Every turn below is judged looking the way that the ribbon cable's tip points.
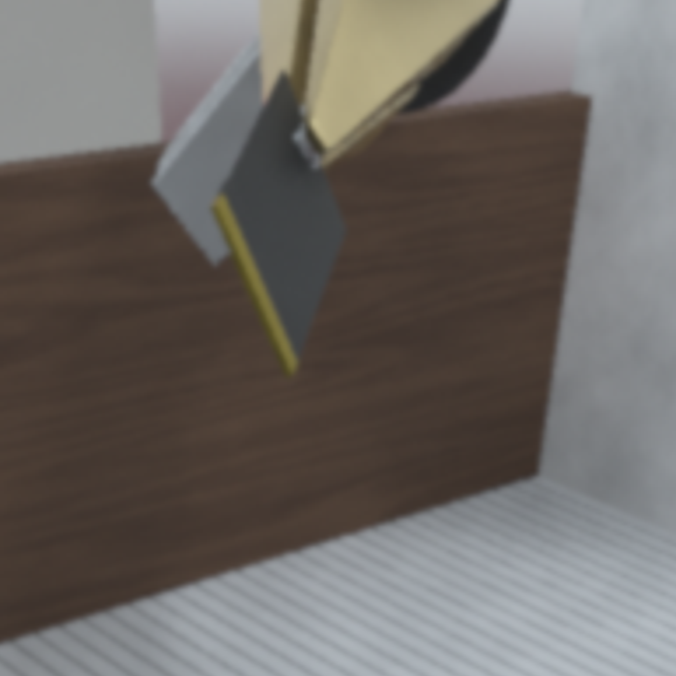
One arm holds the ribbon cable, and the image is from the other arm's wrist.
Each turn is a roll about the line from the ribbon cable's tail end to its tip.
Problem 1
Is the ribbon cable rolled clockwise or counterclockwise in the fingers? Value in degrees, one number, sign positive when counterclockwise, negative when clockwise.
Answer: 17

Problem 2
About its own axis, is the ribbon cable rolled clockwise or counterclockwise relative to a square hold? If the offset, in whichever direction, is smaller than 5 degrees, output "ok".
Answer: Counterclockwise
